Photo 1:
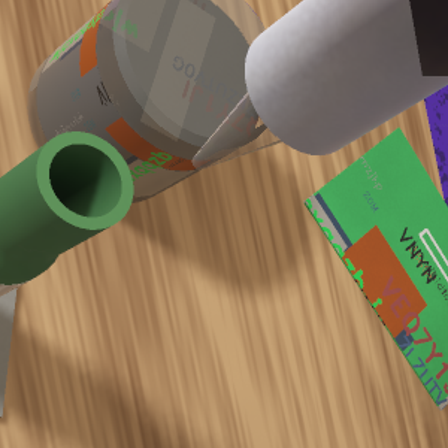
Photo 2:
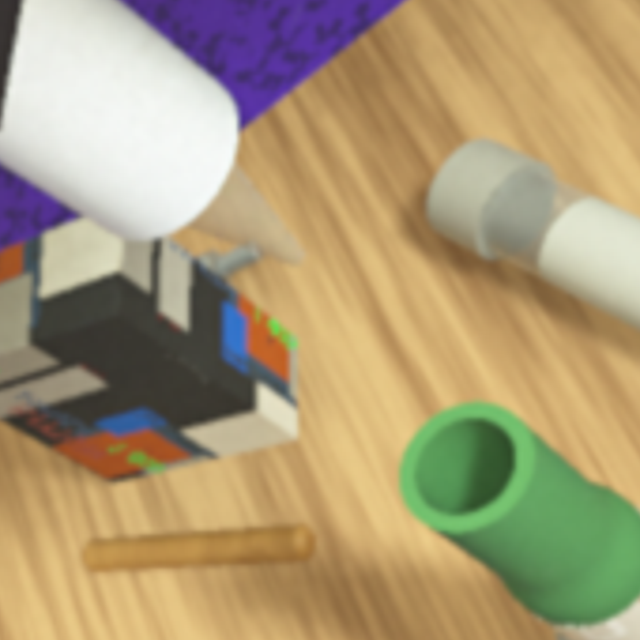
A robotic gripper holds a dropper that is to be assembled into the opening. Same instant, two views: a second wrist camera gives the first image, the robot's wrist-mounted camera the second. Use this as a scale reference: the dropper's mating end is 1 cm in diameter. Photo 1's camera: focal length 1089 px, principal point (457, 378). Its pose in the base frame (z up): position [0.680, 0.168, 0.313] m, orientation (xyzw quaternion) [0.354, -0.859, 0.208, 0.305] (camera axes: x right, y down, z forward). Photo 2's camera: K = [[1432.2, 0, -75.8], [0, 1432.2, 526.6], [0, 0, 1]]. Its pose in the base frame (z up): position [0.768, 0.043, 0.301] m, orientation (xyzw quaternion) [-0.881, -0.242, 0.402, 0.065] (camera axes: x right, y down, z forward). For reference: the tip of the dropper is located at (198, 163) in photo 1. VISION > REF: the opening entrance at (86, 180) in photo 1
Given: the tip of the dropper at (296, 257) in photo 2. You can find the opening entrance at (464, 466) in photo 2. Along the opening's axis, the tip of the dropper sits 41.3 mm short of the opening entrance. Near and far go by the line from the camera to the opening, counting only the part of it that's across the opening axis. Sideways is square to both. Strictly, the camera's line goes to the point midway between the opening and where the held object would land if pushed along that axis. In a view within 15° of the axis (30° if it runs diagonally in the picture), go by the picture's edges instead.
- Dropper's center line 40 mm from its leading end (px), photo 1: (371, 44)
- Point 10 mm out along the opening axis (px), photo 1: (111, 164)
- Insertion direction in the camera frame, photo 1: [-0.67, 0.14, 0.73]
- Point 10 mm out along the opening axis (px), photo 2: (429, 438)
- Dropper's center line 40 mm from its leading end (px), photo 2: (71, 92)
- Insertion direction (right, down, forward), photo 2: [0.68, 0.31, 0.67]
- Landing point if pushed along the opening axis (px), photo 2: (459, 397)
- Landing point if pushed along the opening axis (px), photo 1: (77, 232)

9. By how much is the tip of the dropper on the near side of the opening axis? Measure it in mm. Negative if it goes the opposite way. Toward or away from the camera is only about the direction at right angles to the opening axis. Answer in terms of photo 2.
-7

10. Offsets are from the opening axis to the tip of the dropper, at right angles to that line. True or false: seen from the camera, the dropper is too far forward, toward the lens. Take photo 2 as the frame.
False

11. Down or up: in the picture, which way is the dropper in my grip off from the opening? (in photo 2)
up

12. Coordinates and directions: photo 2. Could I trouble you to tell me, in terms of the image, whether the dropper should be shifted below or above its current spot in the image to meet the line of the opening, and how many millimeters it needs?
Below, 6 mm

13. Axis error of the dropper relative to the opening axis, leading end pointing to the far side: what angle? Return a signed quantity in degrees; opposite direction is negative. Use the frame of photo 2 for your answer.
3

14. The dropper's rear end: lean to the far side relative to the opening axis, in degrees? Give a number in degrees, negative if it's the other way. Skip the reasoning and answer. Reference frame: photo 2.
-3
